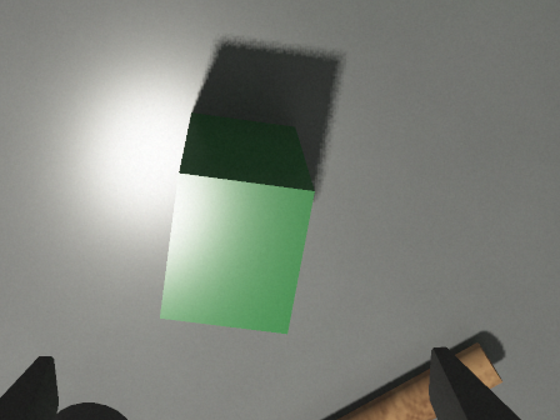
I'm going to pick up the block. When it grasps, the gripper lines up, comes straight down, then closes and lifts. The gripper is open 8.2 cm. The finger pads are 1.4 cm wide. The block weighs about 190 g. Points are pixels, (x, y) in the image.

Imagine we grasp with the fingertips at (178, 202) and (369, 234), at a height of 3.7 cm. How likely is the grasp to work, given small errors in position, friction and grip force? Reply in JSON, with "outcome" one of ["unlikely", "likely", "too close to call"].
{"outcome": "too close to call"}
